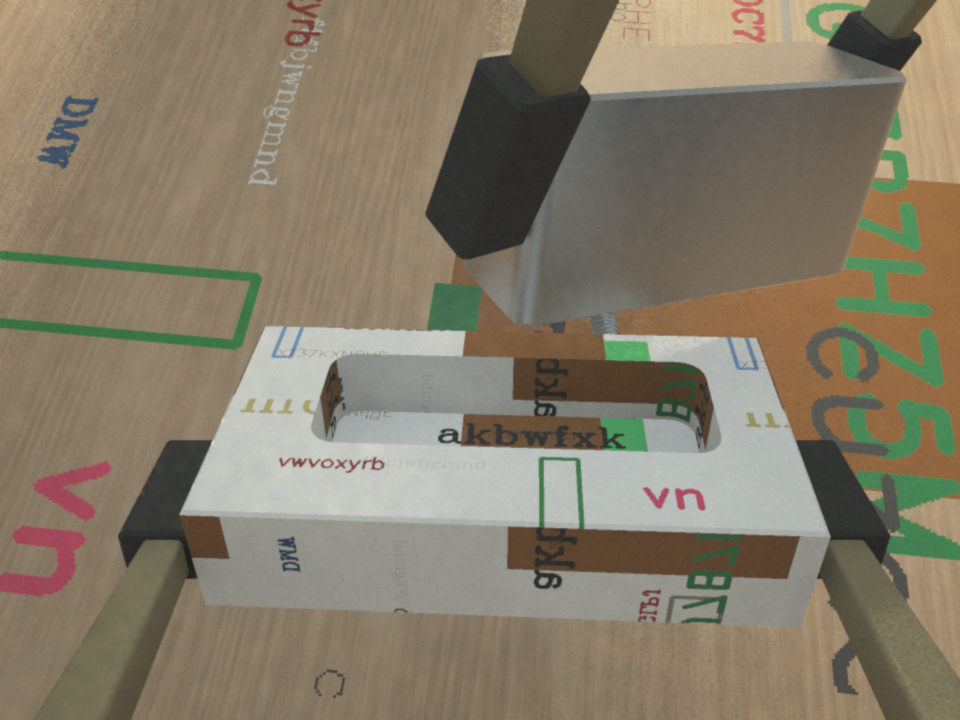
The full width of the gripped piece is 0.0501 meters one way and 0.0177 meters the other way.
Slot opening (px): (515,399)
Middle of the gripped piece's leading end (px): (658,268)
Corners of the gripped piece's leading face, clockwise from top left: (460,263), (764,223), (846,273), (519,328)
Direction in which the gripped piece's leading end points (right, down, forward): [-0.08, 0.84, 0.54]
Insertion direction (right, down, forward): [0.00, 0.81, 0.59]
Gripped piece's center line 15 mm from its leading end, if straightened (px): (673,160)
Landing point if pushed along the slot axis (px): (647,354)
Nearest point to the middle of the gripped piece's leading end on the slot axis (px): (517,311)
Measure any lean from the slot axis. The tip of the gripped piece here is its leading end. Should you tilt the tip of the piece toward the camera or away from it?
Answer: away
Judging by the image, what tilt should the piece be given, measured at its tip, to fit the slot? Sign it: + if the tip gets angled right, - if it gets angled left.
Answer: 4°
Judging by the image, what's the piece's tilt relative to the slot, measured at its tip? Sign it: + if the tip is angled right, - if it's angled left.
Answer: -4°
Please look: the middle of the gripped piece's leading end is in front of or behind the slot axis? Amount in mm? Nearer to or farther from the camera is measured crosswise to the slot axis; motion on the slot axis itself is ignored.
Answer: 13 mm behind
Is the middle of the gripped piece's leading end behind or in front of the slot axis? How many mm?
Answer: 13 mm behind
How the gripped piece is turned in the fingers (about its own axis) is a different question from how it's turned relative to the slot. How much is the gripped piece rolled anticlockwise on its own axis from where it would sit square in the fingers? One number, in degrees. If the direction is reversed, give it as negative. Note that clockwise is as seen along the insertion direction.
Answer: -15
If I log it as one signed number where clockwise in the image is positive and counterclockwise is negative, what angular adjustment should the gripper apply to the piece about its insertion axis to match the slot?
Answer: 27°
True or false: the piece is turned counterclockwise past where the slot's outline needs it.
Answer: True
